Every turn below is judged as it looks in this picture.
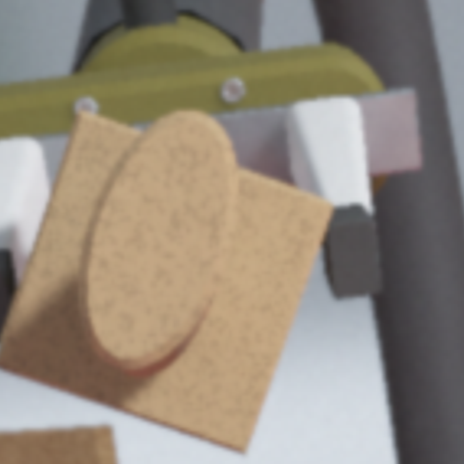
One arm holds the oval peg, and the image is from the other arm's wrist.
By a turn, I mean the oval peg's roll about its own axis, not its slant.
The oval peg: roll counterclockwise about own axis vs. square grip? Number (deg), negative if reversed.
-27

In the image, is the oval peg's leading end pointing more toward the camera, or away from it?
toward
